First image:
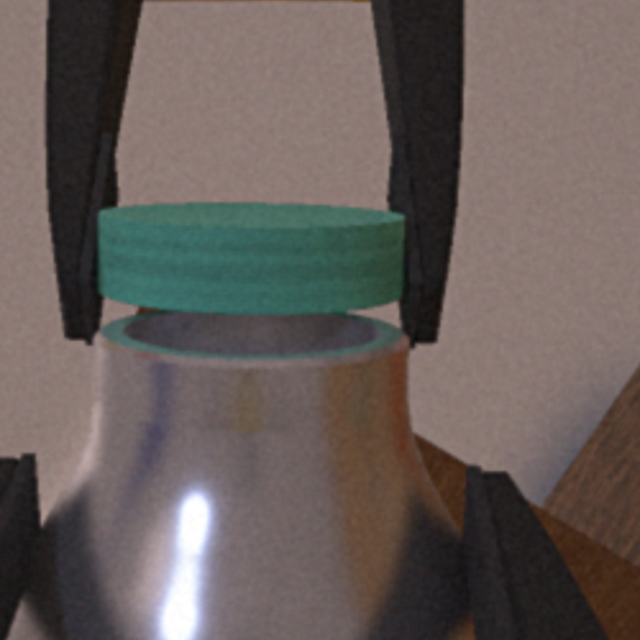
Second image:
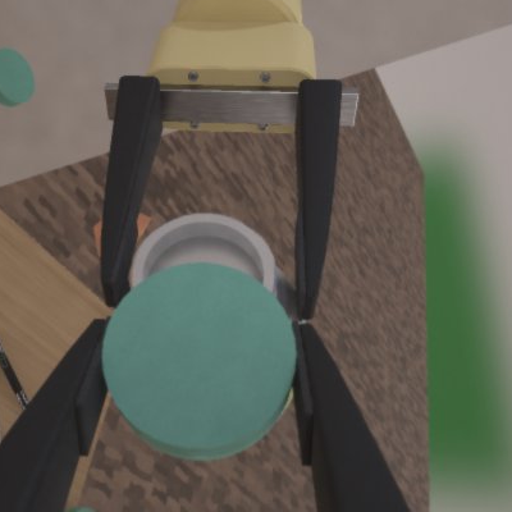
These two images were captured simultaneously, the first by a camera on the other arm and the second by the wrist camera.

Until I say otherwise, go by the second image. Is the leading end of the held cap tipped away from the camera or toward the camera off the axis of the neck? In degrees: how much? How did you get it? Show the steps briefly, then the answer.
If it were straight, the held cap would be seen about 20° from end-on
It's seen about 20° from end-on
Its tail end leans 20 - 20 = 0°
Final answer: 0°
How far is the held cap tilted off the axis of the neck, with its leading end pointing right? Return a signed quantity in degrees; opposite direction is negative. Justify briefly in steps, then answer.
Leading end at [200, 365]
10 mm back along its center line: [198, 351]
If it were straight, that would be at [198, 351]
The difference has a component of 0.3 px left
At about 3.8 px/mm, that's 0.3 / 3.8 = 0.1 mm
Its tail end leans asin(0.1 / 10) = 1° that way, so its leading end points right
Final answer: 1
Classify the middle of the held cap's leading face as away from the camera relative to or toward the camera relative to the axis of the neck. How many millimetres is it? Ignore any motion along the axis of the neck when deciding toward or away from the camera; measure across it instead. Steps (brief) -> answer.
The second image: leading end at [200, 365], neck at [202, 272]
The first image: leading end at [250, 291], neck at [251, 329]
Let g be the gap along the axis, d the offset away from the second image's camera, and s the offset to the right in the second image
s ≈ -3.4 mm
In the second image it looks -25.2 mm out along the axis: 0.47 g + 0.88 d + 0.02 s = -25.2
In the first image it looks 6.3 mm out along the axis: 0.98 g - 0.17 d - 0.02 s = 6.3
Solving: g = 1.3 mm, d = -29.2 mm
Final answer: Toward, 29.2 mm
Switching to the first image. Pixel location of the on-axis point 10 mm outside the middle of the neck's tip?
[251, 260]
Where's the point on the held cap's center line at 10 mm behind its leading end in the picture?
[251, 231]
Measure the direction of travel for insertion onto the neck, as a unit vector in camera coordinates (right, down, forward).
[-0.01, 1.00, 0.10]
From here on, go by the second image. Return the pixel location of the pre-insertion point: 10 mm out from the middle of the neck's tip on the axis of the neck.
[201, 256]
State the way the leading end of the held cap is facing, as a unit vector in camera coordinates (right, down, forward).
[0.09, 0.56, 0.83]
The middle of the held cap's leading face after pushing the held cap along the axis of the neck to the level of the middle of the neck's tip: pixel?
[200, 366]
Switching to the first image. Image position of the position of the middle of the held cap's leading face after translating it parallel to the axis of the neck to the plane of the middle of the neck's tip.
[250, 298]
